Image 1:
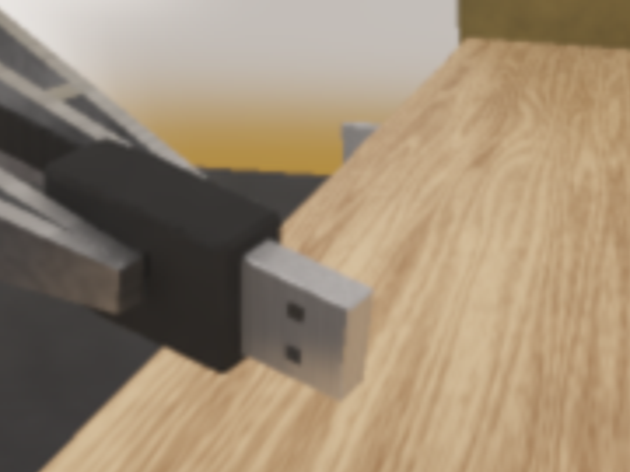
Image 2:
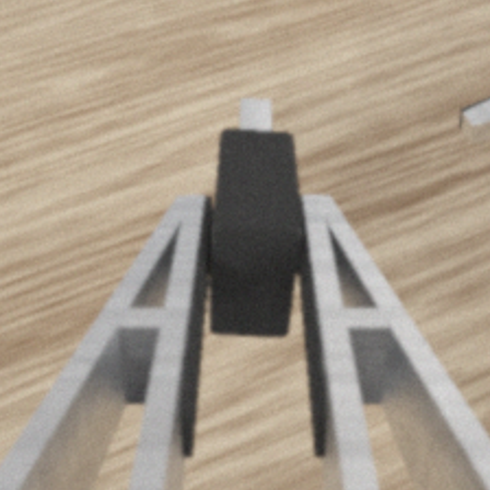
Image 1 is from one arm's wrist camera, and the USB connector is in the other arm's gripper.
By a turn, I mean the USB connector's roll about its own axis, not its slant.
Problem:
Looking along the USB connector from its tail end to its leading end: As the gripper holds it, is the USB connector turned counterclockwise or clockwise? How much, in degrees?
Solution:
4° clockwise

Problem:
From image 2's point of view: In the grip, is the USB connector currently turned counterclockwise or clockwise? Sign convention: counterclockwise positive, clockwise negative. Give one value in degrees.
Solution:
-4

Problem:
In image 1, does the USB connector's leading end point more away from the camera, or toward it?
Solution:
toward

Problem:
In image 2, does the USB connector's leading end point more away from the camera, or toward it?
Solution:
away

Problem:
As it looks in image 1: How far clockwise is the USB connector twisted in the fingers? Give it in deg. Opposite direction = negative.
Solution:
-4

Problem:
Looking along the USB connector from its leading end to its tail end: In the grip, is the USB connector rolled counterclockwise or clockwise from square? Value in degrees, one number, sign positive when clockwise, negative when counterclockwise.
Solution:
-4
